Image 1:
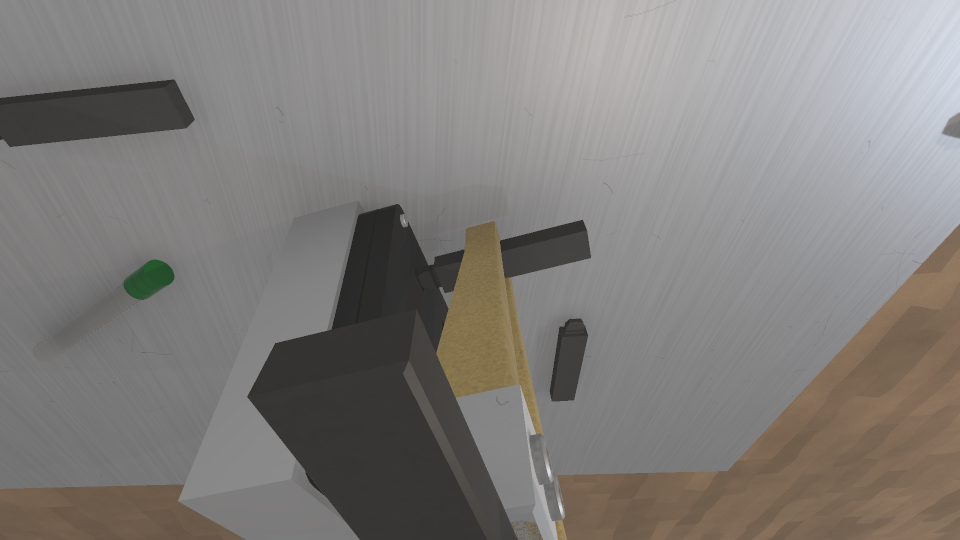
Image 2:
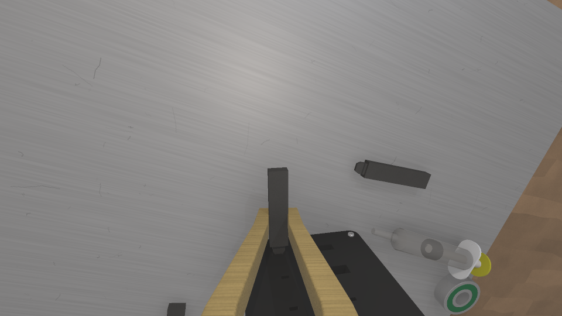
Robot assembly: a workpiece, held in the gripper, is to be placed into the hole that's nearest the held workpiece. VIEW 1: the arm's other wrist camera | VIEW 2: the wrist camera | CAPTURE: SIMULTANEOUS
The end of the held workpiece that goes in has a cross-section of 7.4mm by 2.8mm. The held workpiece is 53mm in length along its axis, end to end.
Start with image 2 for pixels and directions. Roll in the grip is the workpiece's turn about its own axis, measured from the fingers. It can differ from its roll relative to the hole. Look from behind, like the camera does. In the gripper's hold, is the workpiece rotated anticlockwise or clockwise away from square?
It's rotated anticlockwise by 7 degrees.
